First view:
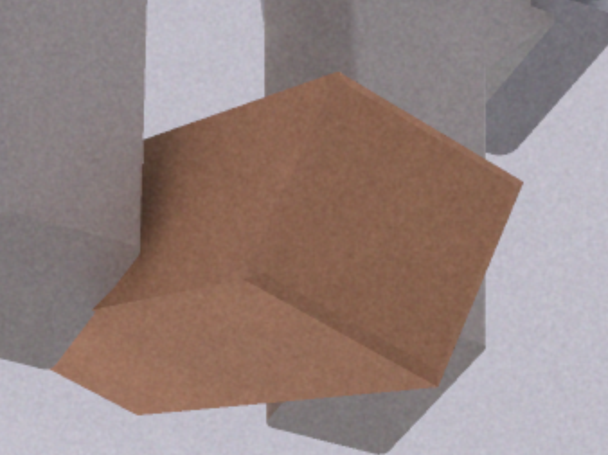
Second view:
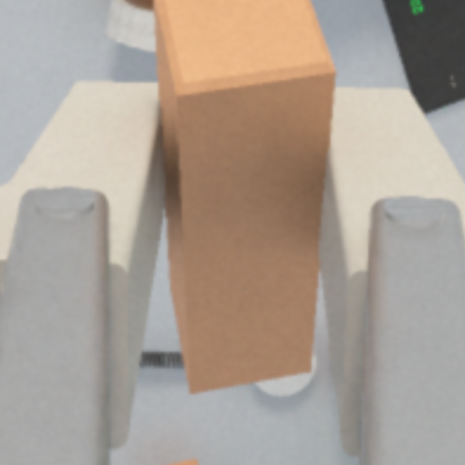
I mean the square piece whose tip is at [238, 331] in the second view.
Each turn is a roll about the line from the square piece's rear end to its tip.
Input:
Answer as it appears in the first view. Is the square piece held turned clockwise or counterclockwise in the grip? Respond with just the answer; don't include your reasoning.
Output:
Clockwise
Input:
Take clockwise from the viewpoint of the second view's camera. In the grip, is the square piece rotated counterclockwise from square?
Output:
Yes
